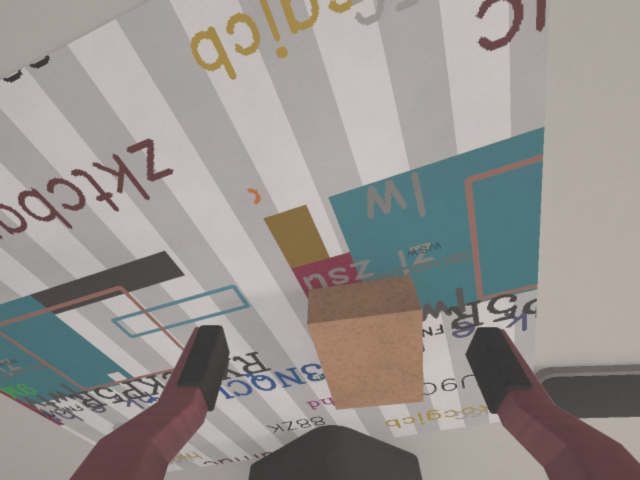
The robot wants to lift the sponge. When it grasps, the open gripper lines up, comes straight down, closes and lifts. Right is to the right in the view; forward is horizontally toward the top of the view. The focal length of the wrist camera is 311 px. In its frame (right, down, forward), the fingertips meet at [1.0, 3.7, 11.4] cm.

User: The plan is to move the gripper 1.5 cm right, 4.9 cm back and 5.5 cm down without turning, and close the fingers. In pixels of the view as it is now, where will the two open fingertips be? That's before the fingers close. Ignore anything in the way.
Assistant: [289, 315] and [437, 316]

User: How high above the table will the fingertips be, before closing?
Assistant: 2.1 cm

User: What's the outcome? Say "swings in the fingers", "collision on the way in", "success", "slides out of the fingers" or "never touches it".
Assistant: success
